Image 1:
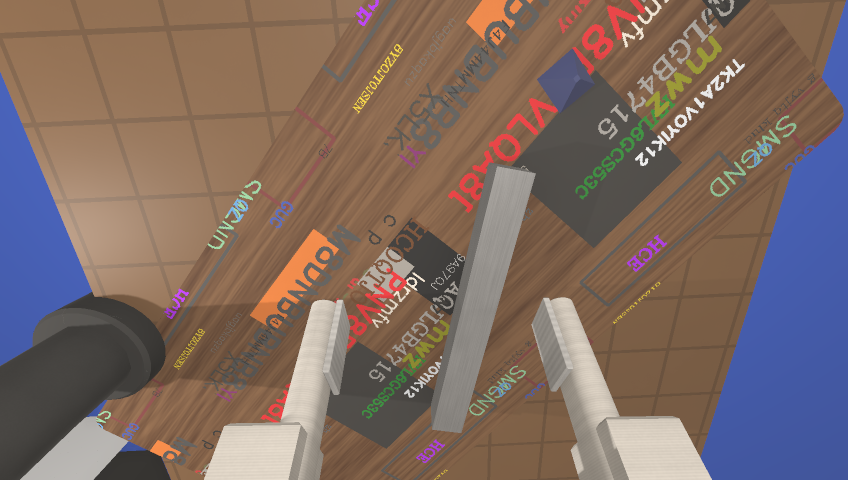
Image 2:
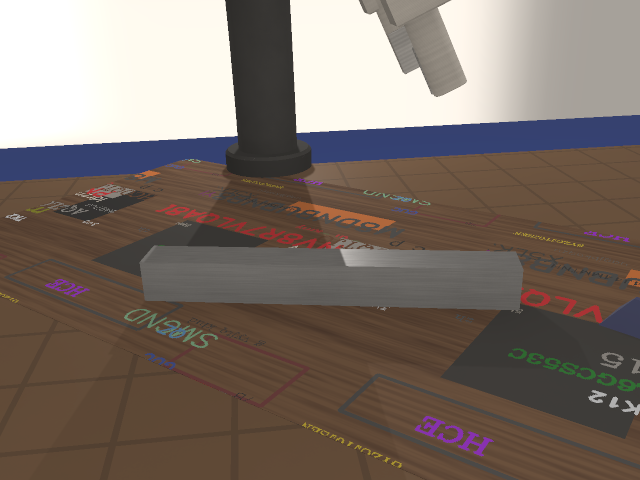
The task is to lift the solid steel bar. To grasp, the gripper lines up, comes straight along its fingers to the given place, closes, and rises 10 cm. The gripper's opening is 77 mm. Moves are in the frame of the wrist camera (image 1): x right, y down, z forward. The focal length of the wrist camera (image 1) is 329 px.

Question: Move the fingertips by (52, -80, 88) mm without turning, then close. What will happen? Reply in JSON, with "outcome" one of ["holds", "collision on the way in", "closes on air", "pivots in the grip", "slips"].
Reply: {"outcome": "pivots in the grip"}
